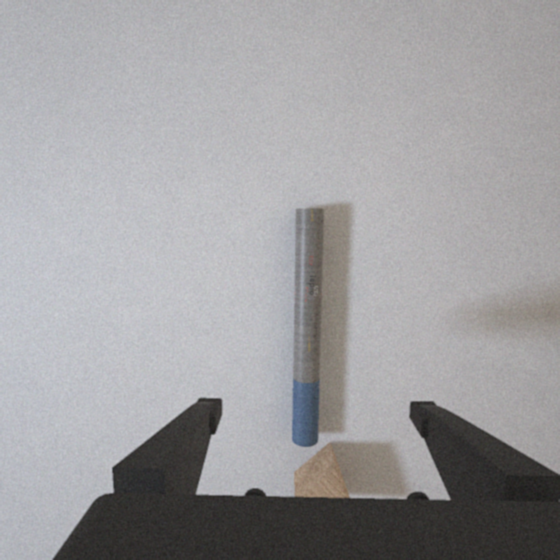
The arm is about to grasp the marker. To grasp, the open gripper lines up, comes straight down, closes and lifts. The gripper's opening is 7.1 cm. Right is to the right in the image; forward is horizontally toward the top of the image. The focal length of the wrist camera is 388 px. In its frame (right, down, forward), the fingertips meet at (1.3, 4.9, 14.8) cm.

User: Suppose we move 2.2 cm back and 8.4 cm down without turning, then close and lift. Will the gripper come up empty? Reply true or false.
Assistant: false

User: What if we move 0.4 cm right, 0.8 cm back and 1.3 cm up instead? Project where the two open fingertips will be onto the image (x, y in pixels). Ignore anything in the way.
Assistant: (227, 445) and (430, 448)

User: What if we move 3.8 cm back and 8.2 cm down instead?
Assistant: (247, 403) and (365, 405)
